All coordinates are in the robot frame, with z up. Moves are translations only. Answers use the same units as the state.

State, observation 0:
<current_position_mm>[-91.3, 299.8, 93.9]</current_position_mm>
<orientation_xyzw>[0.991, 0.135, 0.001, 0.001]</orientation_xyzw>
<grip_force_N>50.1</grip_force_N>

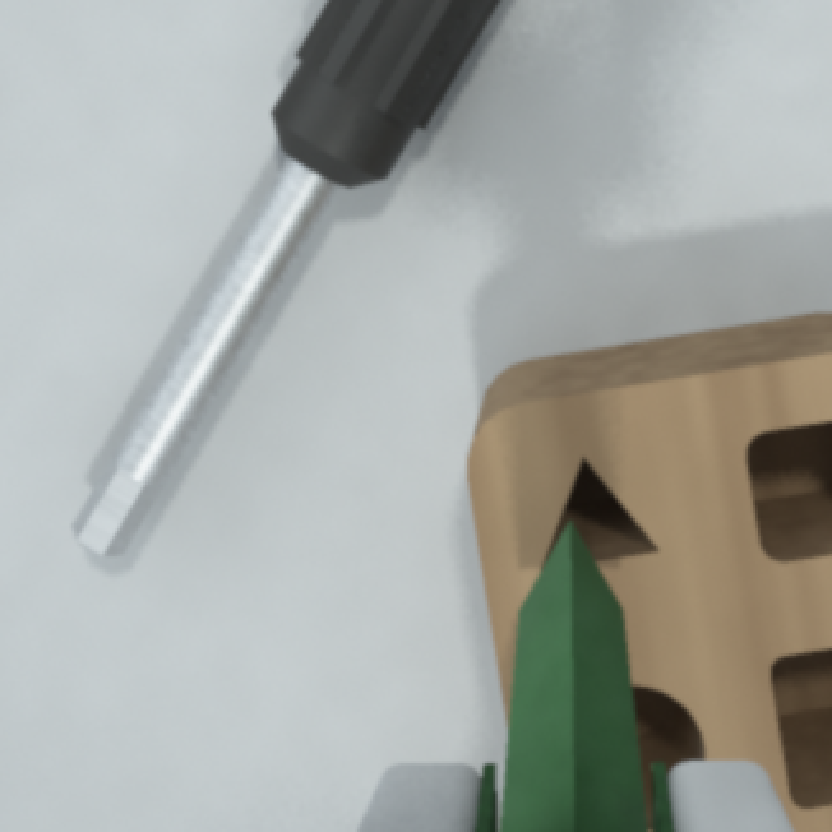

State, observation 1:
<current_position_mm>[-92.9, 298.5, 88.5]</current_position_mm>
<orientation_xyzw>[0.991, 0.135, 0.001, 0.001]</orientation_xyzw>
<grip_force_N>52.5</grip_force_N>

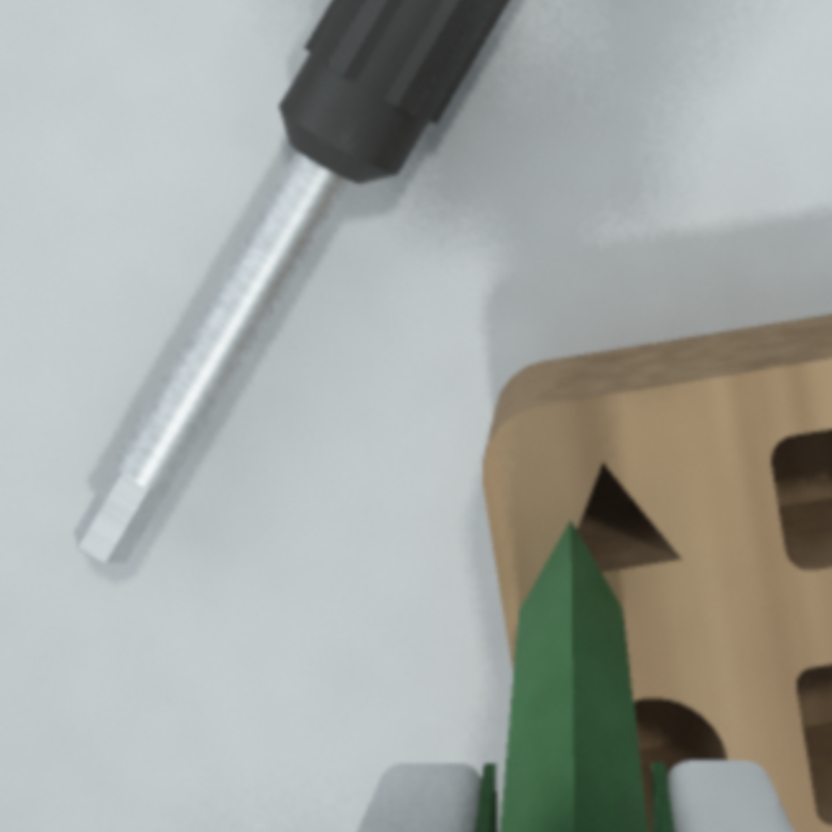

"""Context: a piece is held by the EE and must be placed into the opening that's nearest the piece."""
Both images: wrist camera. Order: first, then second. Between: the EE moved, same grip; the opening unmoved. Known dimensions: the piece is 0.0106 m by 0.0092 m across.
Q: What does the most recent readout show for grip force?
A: 52.5 N
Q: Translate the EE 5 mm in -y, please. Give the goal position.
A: [-92.9, 293.5, 88.5]
